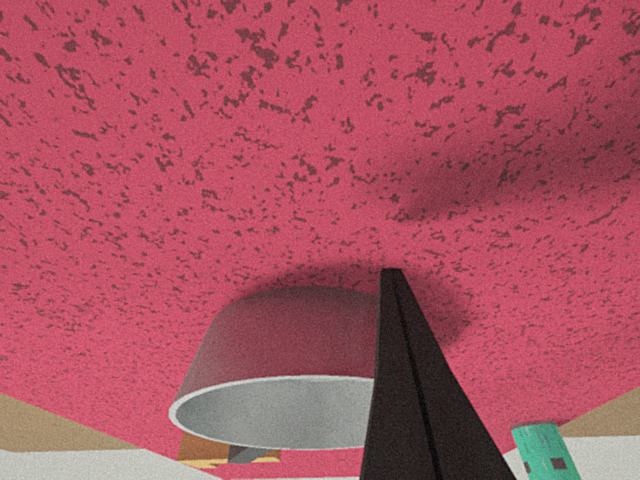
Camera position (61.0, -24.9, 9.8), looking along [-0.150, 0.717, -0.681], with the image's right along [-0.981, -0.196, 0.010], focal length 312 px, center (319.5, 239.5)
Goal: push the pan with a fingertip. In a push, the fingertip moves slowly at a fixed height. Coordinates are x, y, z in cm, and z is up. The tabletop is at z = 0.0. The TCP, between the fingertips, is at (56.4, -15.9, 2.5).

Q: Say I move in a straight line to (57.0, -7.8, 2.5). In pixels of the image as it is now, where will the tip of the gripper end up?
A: (328, 354)

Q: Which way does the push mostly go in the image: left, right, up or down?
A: down

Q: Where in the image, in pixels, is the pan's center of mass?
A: (308, 371)

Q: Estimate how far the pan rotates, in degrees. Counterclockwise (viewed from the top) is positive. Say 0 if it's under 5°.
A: 0
